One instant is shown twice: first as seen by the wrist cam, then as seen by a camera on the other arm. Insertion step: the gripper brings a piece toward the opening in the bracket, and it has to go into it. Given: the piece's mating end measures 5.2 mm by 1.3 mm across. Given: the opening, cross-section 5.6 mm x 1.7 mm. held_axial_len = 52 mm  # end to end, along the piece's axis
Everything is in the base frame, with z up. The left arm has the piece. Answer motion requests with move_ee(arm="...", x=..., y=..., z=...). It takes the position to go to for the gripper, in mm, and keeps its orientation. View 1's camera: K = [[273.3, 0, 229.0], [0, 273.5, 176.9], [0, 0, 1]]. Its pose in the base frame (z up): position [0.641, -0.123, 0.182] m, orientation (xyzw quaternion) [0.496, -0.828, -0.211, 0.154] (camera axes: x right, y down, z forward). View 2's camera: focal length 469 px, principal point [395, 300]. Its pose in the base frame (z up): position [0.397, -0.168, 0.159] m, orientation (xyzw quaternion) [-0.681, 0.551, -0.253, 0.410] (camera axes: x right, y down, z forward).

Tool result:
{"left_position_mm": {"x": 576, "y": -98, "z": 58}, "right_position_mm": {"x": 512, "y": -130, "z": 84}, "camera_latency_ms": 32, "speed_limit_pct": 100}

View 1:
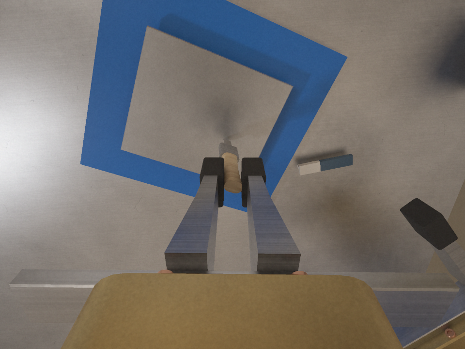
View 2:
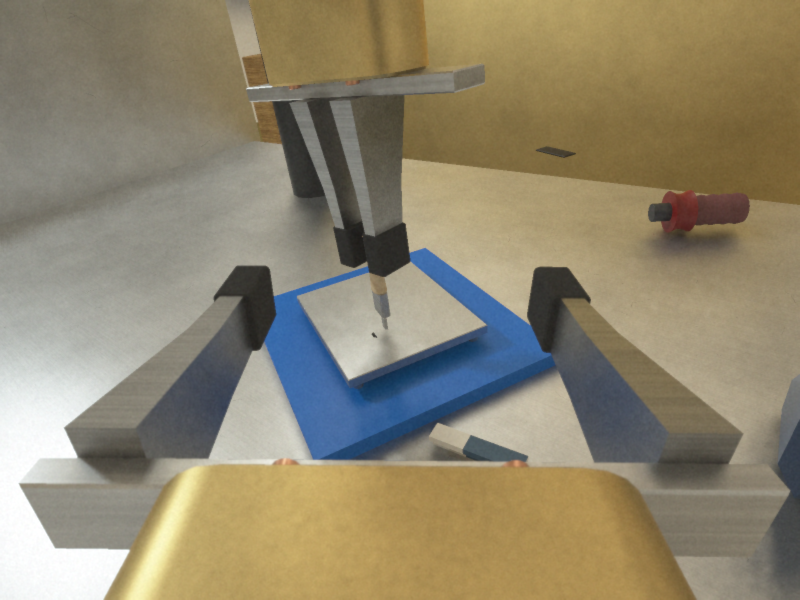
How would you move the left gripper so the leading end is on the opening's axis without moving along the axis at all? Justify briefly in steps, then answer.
Now at {"x": 576, "y": -98, "z": 58}
Move by {"x": -5, "y": 5, "z": 0}
x: 576 - 5 = 571
y: -98 + 5 = -93
z: 58 + 0 = 58
So: move_ee(arm="left", x=571, y=-93, z=58)
